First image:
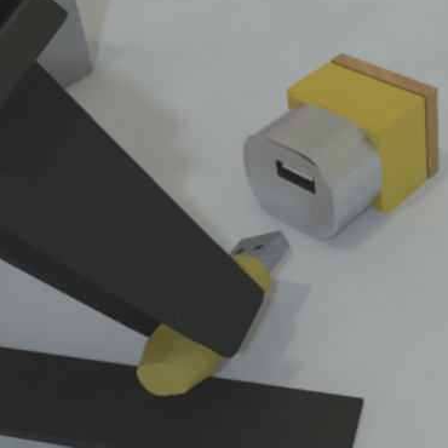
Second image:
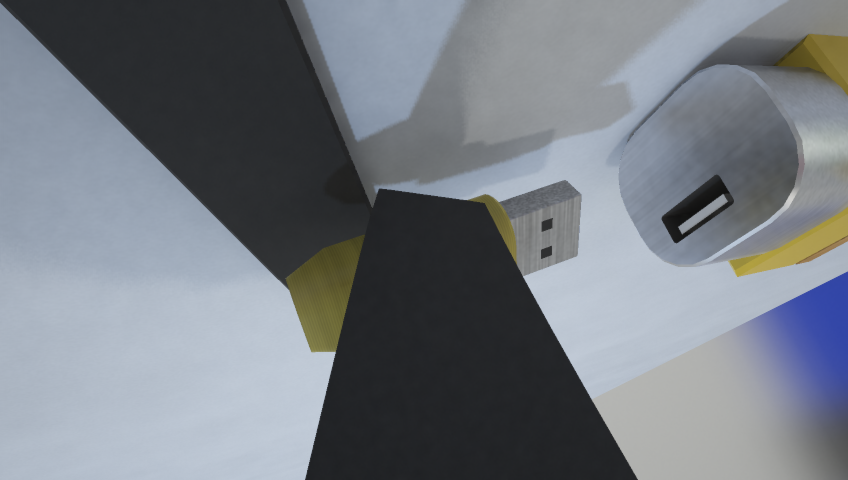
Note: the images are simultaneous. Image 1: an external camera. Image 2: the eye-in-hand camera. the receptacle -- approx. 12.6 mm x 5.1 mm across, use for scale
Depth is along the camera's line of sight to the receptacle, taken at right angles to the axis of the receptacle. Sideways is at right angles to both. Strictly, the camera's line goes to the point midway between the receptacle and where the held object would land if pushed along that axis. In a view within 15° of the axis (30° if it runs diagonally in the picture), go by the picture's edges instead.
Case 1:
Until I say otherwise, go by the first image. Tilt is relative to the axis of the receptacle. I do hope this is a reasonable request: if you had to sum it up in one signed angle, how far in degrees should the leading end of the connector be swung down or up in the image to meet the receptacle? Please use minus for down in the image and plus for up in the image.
-11°

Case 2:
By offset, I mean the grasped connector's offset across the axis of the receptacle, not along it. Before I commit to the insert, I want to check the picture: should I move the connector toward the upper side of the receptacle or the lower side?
Move it toward the upper side in the picture.

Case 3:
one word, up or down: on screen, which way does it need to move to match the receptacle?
up

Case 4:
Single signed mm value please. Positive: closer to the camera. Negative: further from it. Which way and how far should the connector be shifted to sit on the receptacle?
-1.1

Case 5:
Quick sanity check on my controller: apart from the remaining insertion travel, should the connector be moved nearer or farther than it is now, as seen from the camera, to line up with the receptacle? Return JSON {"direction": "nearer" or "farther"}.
{"direction": "farther"}

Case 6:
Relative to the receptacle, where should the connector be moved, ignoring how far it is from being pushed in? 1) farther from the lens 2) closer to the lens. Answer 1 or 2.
1

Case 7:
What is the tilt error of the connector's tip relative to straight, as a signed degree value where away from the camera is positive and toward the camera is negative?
+15°

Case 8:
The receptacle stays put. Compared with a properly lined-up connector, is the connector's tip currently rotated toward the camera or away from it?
The tip is rotated 15° away from the camera.

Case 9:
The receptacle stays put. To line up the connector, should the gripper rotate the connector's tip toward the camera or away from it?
Rotate the tip 15° toward the camera.

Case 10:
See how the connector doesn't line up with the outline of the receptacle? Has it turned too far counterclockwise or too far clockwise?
counterclockwise
